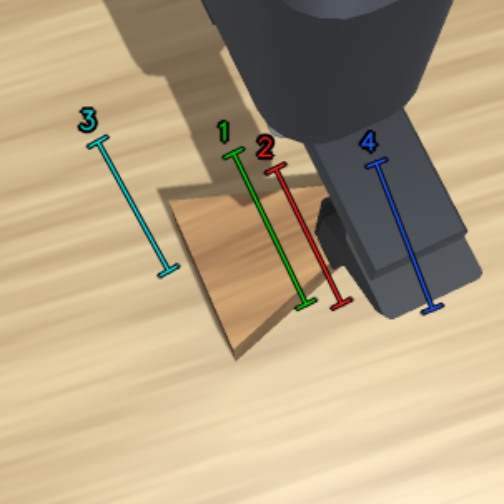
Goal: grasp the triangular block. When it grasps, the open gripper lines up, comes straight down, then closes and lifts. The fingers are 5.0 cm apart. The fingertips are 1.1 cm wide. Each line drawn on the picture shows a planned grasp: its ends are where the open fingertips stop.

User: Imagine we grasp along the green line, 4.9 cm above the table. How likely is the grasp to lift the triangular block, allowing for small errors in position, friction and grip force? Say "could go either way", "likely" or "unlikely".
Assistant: unlikely
